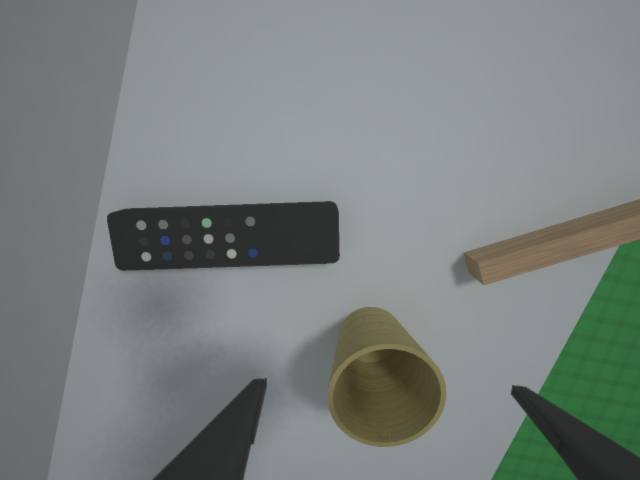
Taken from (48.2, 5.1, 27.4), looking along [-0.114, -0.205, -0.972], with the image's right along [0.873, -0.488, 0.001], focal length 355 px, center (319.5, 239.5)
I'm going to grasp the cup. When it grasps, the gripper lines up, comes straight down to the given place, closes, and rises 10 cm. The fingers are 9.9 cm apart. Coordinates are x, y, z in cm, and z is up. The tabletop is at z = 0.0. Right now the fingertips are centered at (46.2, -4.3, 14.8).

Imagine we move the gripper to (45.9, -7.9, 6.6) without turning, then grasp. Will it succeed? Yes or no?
No
